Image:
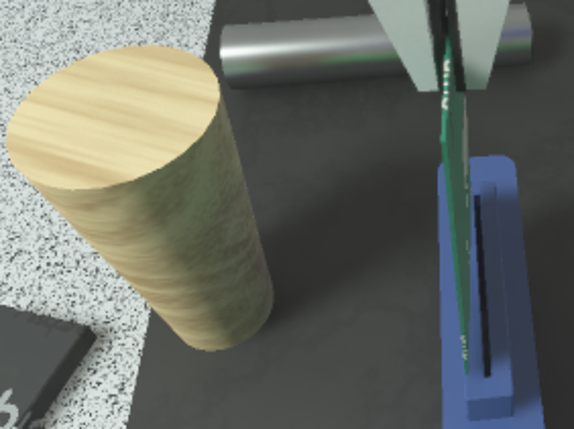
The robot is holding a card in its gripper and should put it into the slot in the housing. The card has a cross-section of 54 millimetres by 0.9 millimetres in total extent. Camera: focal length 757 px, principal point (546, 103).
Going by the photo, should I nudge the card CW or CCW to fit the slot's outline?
Nudge it 3° CCW.

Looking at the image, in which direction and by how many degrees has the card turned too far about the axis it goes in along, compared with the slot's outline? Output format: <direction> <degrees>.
clockwise 3

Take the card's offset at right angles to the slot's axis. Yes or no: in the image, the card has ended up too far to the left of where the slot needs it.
Yes

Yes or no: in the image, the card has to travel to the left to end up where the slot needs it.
No
